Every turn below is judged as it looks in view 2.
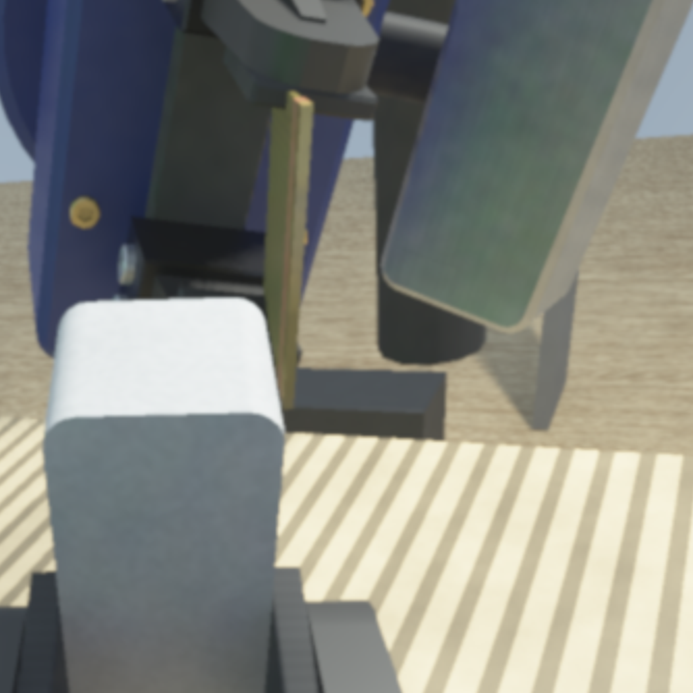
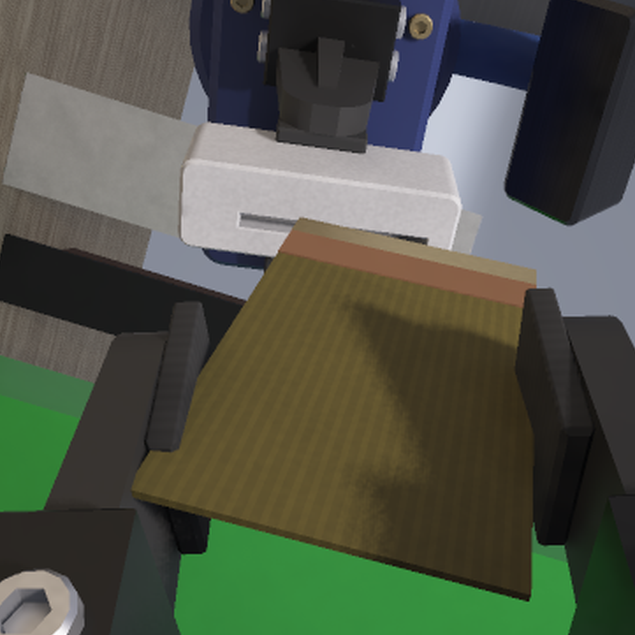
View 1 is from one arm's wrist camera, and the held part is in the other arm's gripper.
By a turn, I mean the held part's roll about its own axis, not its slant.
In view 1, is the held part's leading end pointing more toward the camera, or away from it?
Toward
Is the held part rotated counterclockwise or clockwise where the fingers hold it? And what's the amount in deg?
11.4 deg clockwise
